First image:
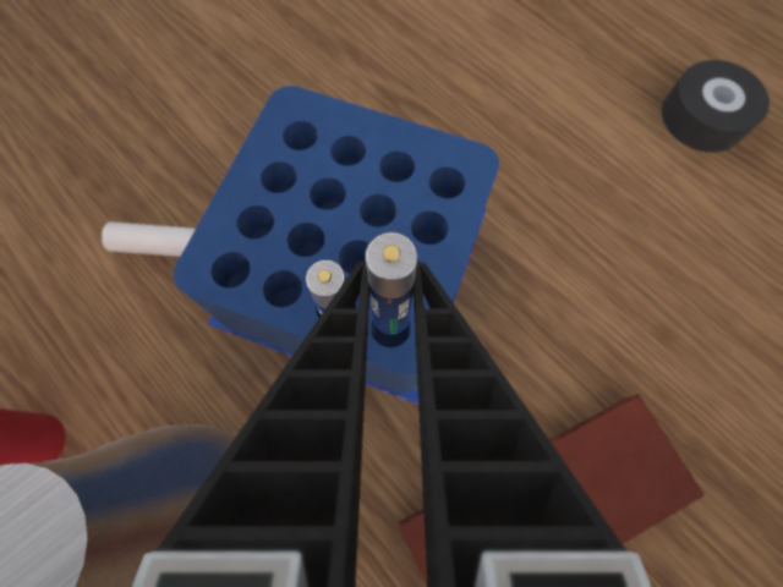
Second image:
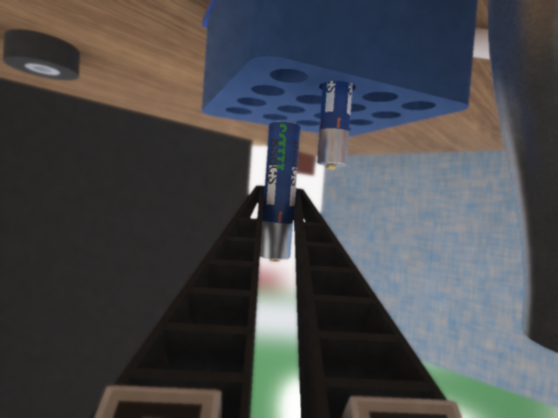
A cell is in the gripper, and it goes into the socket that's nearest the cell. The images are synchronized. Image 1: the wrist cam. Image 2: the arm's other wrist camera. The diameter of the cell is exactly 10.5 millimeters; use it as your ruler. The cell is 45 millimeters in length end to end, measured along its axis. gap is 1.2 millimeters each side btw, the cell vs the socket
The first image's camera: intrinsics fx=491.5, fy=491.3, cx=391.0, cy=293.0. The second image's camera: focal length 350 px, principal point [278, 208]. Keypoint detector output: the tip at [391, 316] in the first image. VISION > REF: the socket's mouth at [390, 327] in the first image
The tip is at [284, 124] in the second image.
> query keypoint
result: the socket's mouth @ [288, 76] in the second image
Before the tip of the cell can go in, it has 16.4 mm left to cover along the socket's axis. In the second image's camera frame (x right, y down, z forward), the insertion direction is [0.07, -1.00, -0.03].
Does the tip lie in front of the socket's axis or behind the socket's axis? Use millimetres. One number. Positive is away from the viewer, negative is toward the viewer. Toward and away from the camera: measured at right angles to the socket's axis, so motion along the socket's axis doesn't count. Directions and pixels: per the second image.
-1
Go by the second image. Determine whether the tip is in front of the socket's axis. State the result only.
Yes
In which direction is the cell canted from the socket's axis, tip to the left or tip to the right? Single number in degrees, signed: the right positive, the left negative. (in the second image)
0.1
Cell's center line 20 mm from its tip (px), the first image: [391, 294]
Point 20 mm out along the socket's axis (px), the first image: [390, 309]
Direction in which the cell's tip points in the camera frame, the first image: [0.00, 0.33, 0.94]
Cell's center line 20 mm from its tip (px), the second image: [280, 185]
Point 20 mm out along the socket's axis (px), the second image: [284, 136]
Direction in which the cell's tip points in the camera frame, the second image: [0.07, -1.00, -0.03]
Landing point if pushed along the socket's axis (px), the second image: [288, 74]
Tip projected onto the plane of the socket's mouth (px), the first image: [391, 331]
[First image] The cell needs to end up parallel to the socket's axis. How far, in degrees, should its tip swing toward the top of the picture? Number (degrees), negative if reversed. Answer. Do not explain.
0.0
